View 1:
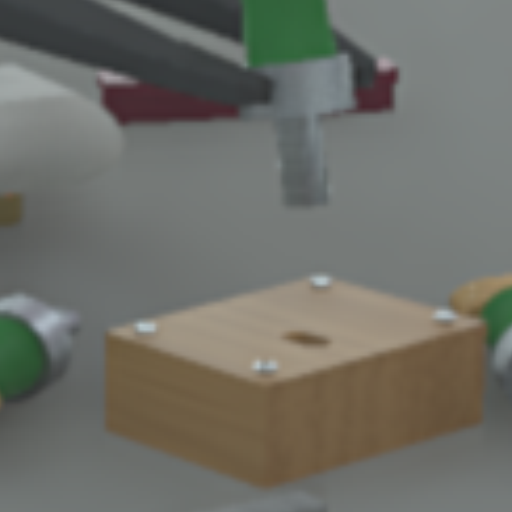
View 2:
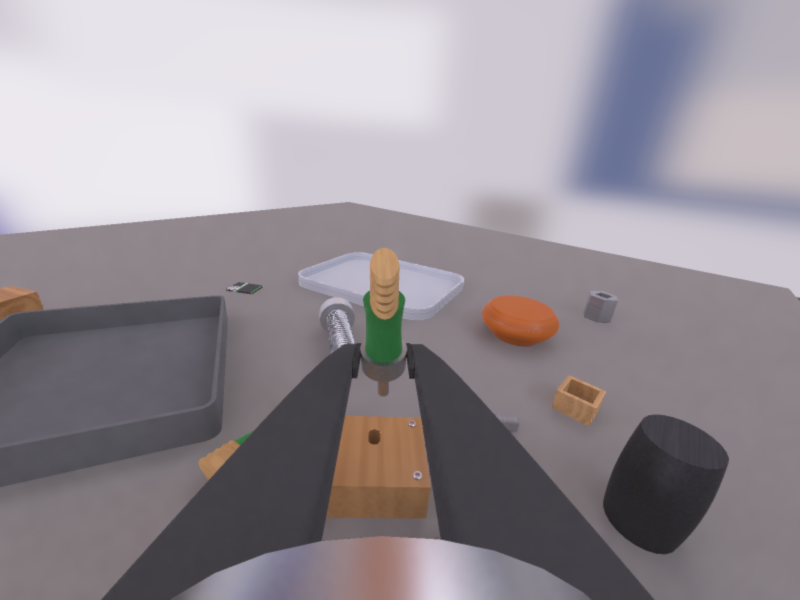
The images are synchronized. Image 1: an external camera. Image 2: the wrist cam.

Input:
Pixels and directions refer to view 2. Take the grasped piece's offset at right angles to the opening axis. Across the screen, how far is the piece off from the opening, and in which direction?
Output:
3 mm to the right
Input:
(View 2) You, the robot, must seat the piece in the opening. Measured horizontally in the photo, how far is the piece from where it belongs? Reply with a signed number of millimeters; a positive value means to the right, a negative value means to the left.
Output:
+3 mm
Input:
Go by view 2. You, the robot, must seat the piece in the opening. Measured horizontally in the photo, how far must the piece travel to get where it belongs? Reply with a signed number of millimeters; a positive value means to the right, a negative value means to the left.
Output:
-3 mm
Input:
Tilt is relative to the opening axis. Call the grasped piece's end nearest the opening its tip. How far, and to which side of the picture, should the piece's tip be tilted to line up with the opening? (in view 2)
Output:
2° to the left
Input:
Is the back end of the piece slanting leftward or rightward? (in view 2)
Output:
It slants leftward.
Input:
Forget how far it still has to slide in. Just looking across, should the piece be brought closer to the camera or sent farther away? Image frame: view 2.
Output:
closer
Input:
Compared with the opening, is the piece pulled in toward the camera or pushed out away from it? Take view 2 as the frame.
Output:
Pushed out
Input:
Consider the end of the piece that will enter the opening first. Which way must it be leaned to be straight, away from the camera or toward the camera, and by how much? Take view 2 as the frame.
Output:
Toward the camera, 12°
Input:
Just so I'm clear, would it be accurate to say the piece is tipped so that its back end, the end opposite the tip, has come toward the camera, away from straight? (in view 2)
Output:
Yes
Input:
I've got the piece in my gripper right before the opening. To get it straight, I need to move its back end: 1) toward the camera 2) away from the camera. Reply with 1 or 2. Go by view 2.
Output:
2
